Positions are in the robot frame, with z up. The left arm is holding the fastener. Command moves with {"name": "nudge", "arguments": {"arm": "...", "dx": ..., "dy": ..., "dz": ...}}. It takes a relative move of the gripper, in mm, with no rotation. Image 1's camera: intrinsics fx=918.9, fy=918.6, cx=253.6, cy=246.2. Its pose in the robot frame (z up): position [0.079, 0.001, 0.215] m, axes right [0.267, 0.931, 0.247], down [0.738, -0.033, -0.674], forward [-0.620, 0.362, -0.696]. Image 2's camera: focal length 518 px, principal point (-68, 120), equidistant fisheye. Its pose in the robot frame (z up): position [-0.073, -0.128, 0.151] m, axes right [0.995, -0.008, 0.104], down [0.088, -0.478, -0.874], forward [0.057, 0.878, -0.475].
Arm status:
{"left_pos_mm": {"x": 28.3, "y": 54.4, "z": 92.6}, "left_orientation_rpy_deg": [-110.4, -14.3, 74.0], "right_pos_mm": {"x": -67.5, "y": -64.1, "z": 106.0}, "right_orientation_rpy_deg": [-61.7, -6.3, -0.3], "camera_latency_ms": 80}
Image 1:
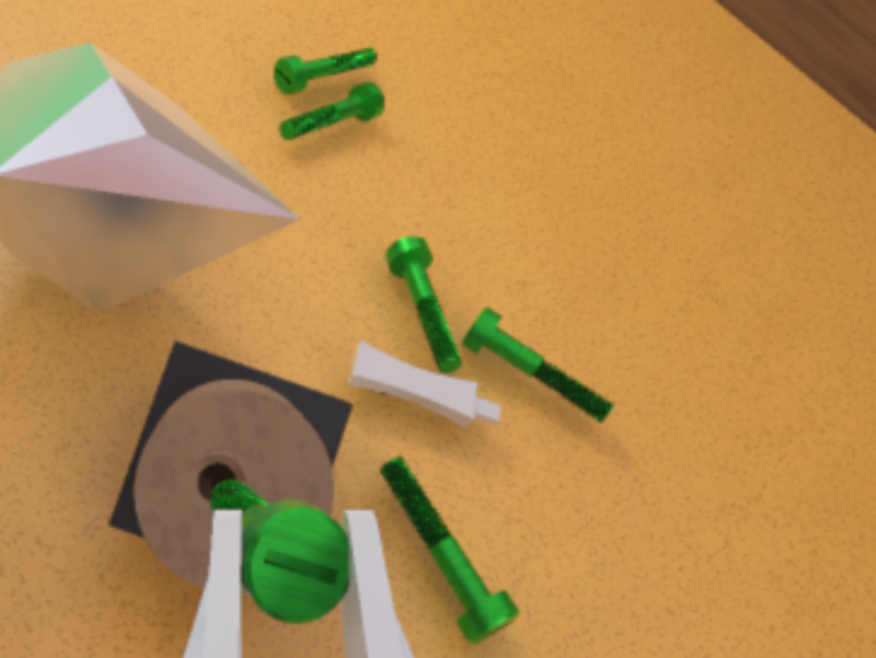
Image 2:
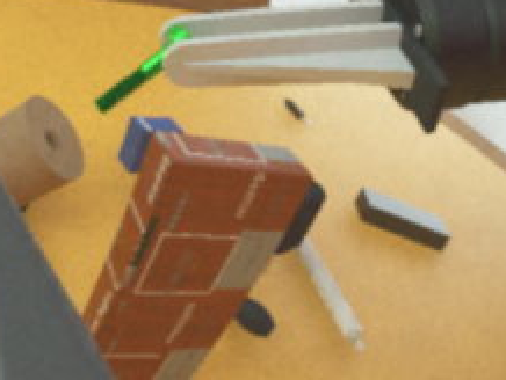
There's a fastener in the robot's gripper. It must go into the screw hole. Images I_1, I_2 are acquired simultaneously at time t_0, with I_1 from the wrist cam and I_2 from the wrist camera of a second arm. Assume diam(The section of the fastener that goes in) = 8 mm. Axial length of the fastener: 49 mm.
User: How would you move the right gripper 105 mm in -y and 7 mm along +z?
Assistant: {"name": "nudge", "arguments": {"arm": "right", "dx": 0.0, "dy": -105.0, "dz": 7.0}}
